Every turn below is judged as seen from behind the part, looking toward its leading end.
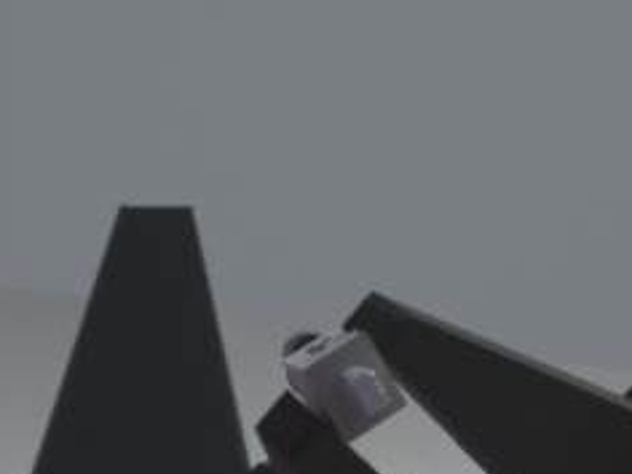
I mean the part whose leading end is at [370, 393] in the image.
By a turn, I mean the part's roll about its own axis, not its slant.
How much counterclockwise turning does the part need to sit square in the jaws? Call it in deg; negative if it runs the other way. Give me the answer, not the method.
-17
